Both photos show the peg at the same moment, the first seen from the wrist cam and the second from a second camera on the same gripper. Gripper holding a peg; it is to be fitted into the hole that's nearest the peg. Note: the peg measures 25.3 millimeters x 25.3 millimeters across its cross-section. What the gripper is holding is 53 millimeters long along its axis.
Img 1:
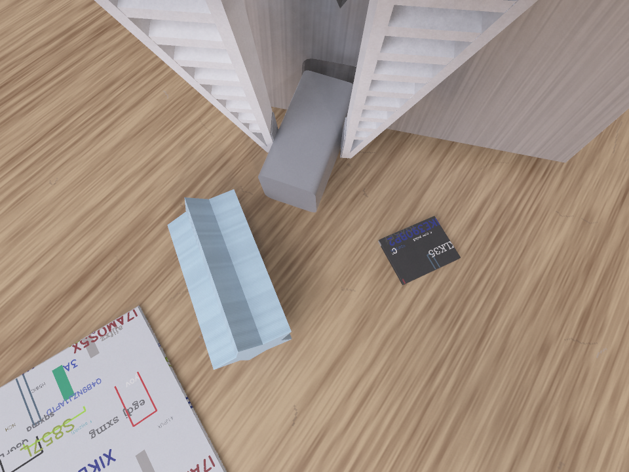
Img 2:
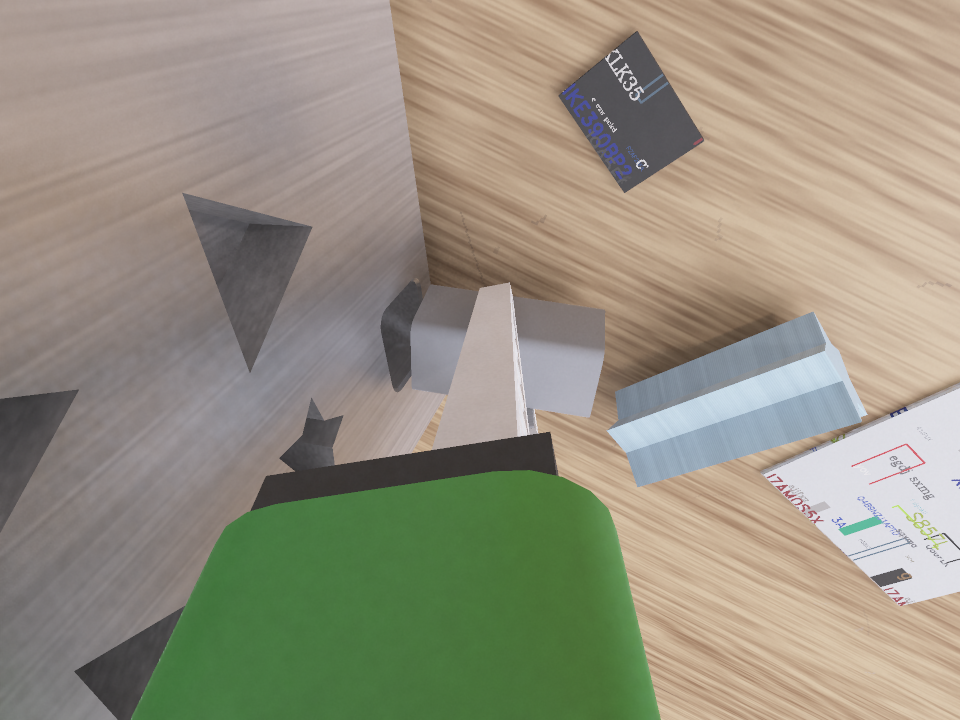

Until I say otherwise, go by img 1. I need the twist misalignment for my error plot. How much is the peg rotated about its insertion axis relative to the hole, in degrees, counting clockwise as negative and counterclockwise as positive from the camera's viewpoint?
2°
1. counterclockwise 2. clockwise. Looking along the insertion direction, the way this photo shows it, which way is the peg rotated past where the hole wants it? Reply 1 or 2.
1
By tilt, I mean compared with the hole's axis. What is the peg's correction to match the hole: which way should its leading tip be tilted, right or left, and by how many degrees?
Left, 8 degrees
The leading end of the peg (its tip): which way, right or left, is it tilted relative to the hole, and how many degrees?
Right, 8°
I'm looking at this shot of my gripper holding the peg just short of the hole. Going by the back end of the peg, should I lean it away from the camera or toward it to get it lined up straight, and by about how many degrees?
Toward the camera, 9°
